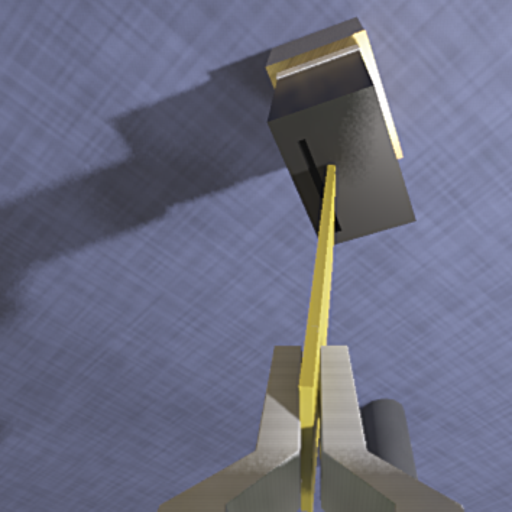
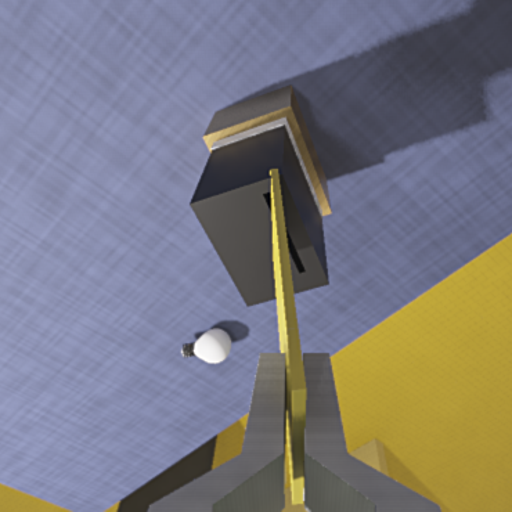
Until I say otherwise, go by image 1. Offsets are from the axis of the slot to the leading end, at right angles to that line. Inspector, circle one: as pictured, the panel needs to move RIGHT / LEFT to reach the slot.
Left
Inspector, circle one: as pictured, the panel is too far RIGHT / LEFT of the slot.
Right
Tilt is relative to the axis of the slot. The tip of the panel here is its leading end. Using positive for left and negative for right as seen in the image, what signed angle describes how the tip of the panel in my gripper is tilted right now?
-5.2°
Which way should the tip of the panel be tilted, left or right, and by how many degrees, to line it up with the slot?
Left, 5.2 degrees
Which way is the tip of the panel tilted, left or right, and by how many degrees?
Right, 5.2 degrees
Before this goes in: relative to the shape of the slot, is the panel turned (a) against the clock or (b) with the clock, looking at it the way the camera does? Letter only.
b
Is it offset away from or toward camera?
Away
